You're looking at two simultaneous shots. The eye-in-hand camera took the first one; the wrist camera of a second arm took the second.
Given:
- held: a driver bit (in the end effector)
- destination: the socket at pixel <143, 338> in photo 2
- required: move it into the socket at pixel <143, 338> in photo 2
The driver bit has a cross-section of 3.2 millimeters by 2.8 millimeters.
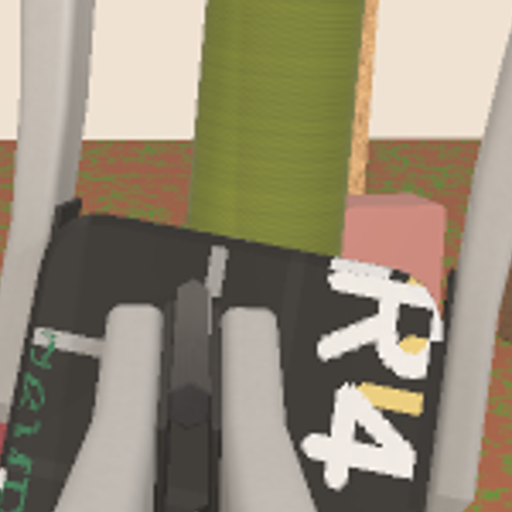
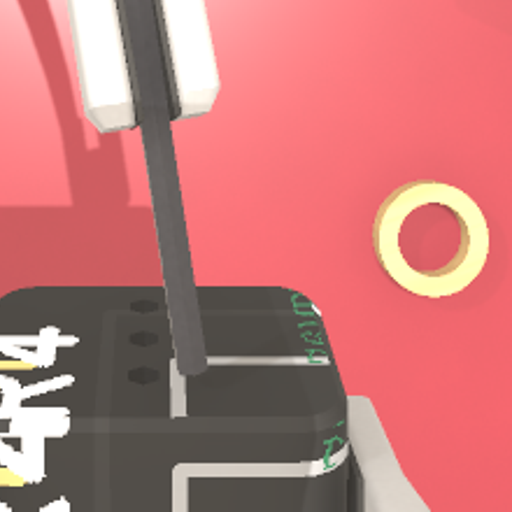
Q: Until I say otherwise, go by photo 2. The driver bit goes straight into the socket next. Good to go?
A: No. Tilt the driver bit's rear end 8.5° right and 8.2° towards the camera, pivoting on its tip. Turn it 7.0° clockwise, as seen from its rear end. Shift the driver bit 4.8 mm left and 10.2 mm away from the camera. Then push it straight in.
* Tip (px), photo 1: [192, 297]
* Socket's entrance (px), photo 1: [226, 431]
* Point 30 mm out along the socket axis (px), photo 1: [181, 470]
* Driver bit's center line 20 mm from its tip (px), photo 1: [191, 348]
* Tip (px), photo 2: [192, 370]
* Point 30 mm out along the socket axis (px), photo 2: [142, 55]
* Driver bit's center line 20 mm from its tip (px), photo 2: [160, 160]
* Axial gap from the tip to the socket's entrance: 2.1 mm
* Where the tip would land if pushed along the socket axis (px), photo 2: [192, 390]
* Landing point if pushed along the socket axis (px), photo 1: [195, 297]
